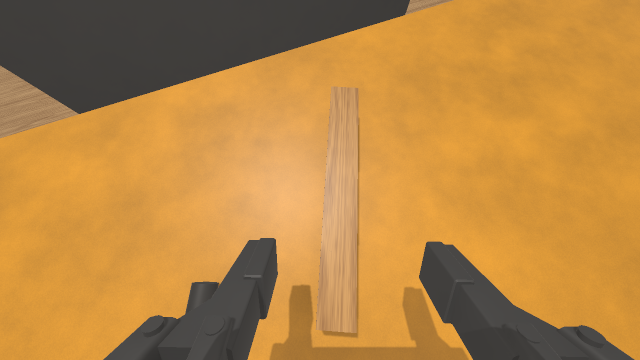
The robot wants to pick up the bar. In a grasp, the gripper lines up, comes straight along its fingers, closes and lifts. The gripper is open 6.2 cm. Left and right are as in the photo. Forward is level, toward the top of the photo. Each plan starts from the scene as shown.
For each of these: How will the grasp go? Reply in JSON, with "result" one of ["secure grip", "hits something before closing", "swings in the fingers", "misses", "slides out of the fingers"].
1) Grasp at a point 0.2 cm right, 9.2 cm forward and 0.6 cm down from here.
{"result": "misses"}
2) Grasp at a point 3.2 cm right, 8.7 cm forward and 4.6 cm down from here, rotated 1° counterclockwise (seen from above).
{"result": "hits something before closing"}
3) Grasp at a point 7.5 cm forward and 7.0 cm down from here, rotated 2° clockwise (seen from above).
{"result": "hits something before closing"}
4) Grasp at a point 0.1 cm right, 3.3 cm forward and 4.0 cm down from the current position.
{"result": "secure grip"}
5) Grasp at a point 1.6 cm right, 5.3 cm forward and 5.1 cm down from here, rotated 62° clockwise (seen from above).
{"result": "hits something before closing"}
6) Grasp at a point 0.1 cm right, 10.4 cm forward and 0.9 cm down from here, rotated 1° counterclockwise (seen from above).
{"result": "misses"}
